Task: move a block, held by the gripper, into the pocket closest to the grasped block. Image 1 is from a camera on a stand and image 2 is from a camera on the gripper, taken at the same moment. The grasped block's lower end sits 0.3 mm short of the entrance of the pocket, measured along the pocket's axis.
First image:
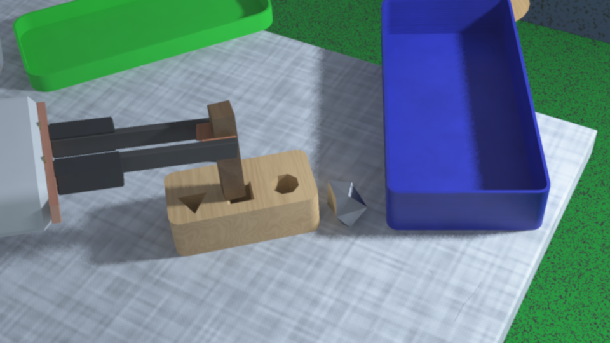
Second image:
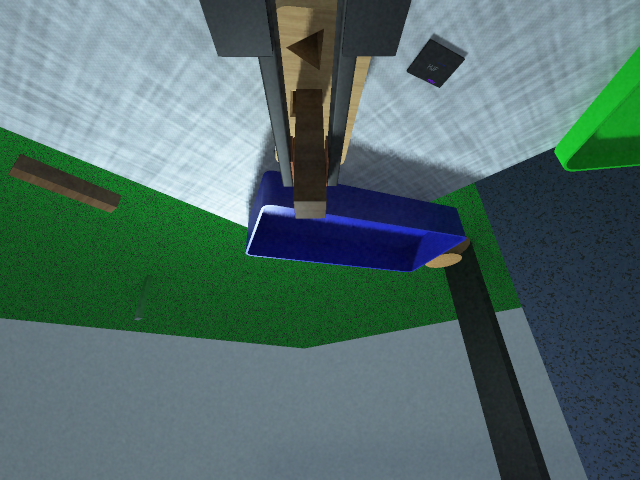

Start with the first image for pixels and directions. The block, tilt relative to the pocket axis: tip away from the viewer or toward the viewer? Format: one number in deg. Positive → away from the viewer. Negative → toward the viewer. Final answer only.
1
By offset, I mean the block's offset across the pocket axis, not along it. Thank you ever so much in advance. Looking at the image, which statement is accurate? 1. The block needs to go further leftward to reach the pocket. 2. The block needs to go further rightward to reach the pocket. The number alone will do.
2
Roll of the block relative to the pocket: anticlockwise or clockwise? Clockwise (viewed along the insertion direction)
Anticlockwise
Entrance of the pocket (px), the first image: (239, 192)
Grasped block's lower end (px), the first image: (233, 191)
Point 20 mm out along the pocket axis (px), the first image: (236, 174)
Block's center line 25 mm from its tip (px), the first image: (229, 168)
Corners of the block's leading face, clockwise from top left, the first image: (220, 186), (240, 181), (246, 196), (225, 201)
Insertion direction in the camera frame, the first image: [0.05, 0.70, 0.71]
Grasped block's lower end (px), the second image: (309, 99)
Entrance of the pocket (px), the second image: (305, 105)
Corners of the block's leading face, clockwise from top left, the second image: (296, 88), (322, 88), (321, 110), (297, 110)
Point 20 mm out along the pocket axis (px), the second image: (306, 126)
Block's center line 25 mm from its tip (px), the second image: (309, 127)
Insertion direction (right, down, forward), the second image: [-0.05, -0.87, 0.49]
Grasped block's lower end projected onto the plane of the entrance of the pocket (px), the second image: (309, 99)
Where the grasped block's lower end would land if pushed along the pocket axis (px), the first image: (233, 191)
